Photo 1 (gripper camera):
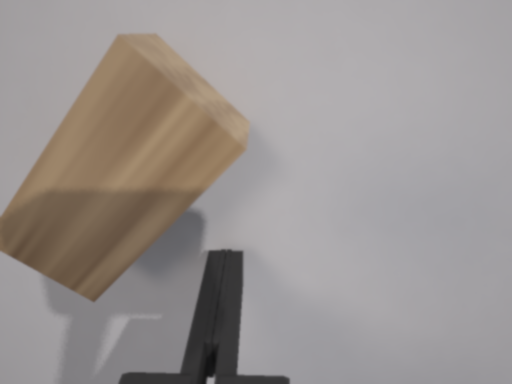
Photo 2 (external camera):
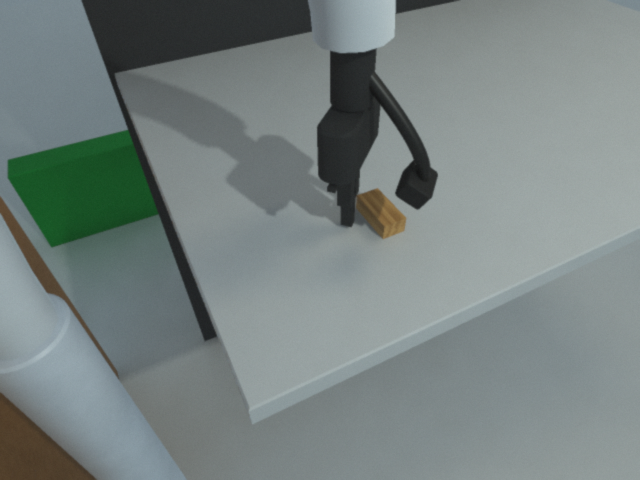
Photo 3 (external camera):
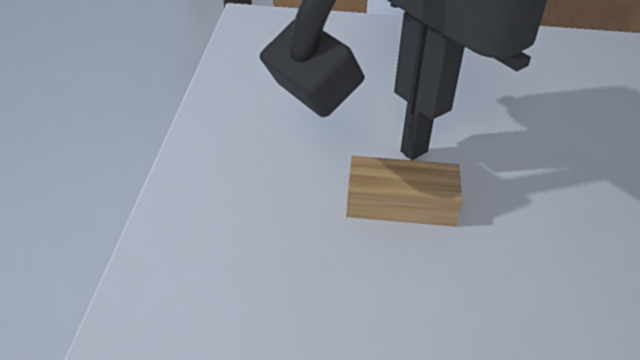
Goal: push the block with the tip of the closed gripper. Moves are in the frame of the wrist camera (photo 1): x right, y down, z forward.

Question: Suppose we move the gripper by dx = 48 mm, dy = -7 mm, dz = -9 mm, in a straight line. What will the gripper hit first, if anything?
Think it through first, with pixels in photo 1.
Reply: Path of the gripper's tip: (227, 265) to (384, 248)
Height above the table: 5 mm to 8 mm
Nothing is in the way.
Answer: Nothing
